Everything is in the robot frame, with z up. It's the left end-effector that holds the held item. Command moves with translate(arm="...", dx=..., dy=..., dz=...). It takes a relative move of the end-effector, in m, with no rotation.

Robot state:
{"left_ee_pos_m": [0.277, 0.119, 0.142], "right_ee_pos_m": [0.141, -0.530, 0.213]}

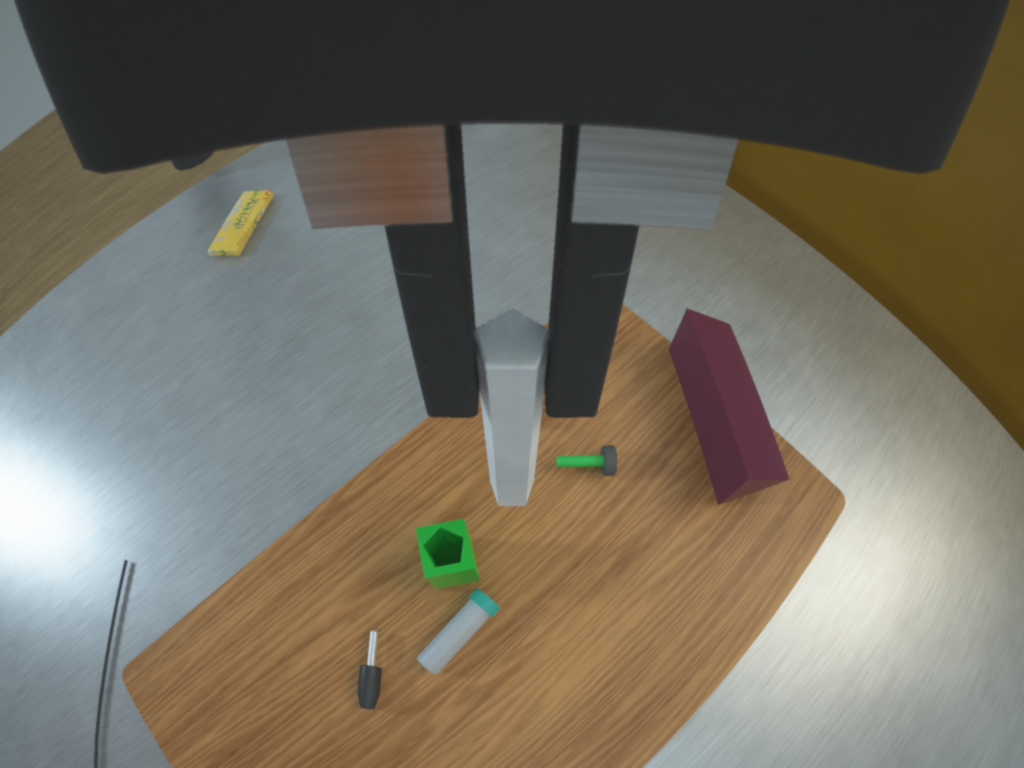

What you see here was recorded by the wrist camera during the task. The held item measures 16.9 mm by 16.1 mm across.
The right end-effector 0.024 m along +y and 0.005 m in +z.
translate(arm="right", dx=0.000, dy=0.024, dz=0.005)
